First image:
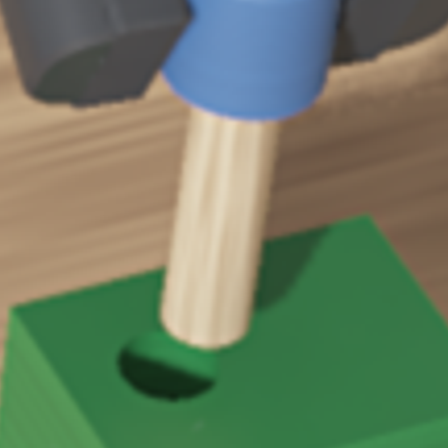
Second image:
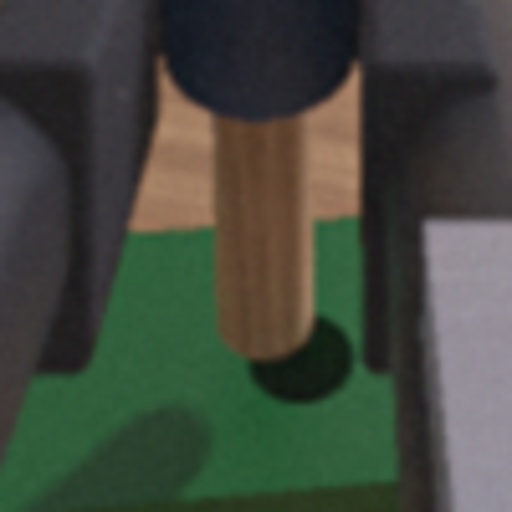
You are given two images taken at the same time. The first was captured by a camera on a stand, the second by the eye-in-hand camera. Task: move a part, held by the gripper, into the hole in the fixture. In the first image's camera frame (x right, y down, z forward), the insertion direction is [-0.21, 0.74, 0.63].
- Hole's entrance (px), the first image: [168, 366]
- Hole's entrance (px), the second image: [300, 357]
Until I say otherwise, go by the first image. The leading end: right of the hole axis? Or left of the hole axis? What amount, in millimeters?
2.7 mm right
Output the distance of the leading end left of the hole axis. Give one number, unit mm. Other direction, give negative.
-2.7
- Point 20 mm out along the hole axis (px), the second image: [301, 199]
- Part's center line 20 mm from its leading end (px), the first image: [228, 162]
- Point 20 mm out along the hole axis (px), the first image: [191, 210]
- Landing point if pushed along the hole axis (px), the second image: [264, 360]
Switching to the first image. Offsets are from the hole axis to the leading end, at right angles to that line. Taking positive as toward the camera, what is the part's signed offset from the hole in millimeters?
-1.7 mm
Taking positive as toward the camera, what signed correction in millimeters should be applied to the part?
+1.7 mm
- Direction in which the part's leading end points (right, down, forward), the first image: [-0.21, 0.74, 0.63]
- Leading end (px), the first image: [205, 319]
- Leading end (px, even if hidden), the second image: [264, 321]
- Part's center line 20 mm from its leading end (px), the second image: [262, 158]
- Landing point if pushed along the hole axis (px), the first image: [199, 358]
